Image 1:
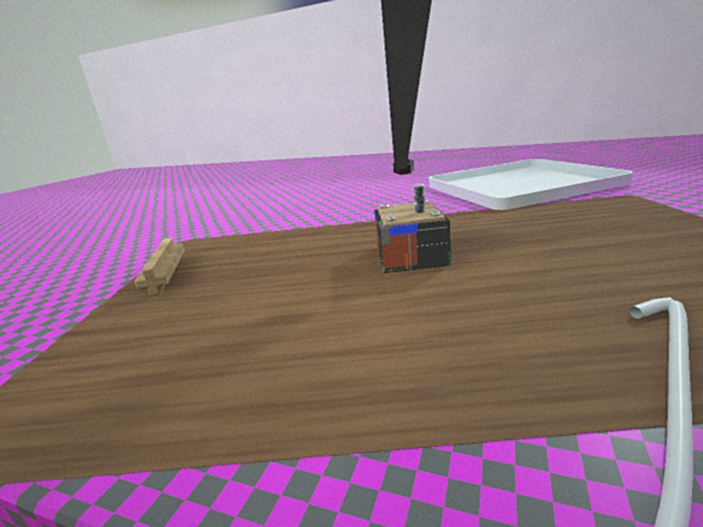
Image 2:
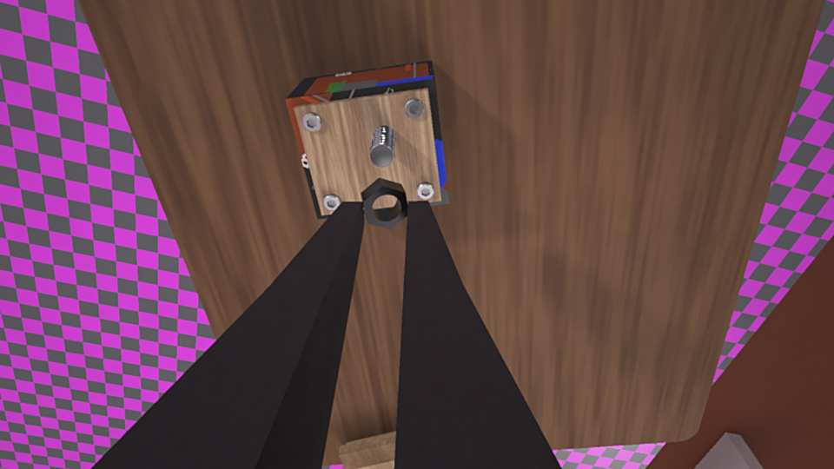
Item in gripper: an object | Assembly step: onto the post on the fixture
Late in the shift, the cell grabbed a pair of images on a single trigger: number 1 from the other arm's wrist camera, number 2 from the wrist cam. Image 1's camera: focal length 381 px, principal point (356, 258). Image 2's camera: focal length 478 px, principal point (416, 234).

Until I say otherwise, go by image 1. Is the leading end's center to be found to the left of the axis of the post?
Yes
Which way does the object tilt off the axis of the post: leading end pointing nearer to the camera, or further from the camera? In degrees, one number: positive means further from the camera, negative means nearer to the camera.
+12
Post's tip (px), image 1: (418, 184)
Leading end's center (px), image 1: (403, 171)
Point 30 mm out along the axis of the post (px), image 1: (417, 140)
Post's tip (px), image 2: (381, 156)
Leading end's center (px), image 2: (383, 198)
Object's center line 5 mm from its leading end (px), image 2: (385, 205)
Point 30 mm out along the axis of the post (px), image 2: (374, 196)
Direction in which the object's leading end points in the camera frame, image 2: [-0.21, -0.49, 0.85]
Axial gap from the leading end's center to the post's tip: 10 mm
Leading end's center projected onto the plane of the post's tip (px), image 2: (384, 184)
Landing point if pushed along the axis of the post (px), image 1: (404, 186)
